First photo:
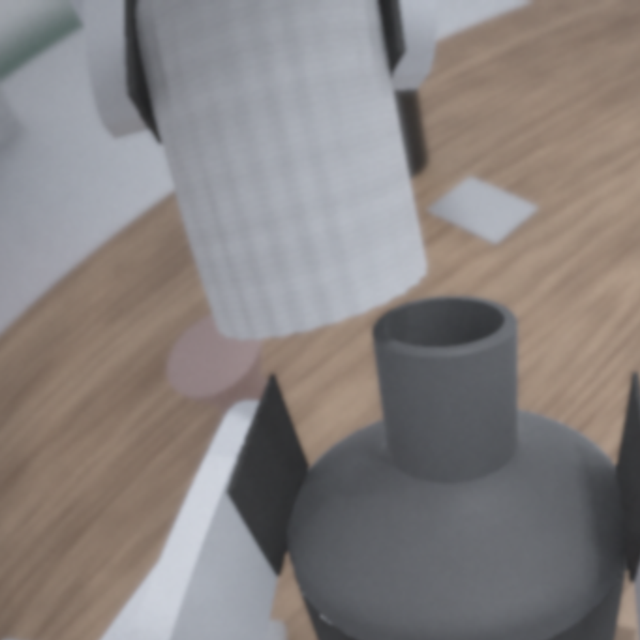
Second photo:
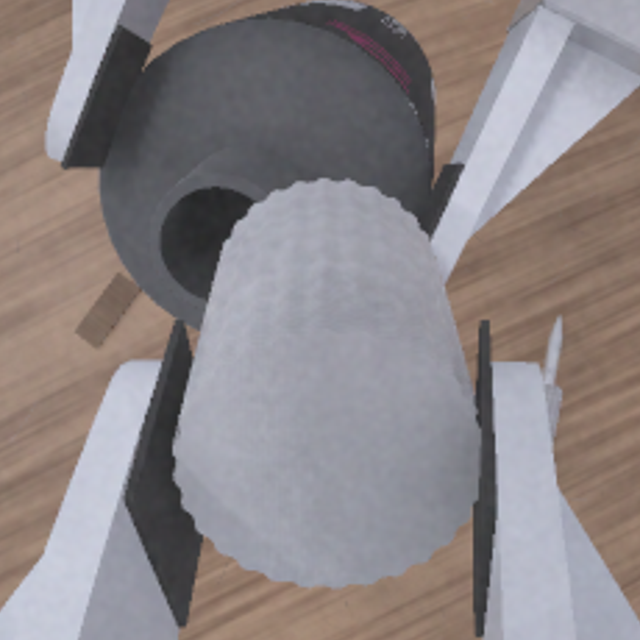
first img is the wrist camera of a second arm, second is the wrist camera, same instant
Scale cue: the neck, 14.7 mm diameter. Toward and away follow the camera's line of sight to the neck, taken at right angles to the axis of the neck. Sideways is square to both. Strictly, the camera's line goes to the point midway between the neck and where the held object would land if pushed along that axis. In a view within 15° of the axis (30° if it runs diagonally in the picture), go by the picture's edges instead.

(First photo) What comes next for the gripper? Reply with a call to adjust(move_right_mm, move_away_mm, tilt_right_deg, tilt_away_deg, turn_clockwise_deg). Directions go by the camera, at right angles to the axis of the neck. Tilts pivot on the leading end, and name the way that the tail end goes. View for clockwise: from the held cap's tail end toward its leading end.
adjust(11.8, -0.5, 7, -3, 0)
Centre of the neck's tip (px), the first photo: (444, 320)
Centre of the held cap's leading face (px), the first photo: (320, 292)
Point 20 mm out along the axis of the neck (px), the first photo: (434, 118)
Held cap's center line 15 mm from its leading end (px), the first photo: (282, 141)
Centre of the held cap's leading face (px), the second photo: (327, 284)
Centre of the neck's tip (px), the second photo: (217, 245)
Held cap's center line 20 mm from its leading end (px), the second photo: (329, 391)
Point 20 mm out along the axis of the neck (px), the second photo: (162, 319)
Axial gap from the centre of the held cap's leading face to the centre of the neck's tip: 4.4 mm
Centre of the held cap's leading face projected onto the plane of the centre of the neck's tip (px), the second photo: (332, 269)
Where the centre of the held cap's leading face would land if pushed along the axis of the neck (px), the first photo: (326, 333)
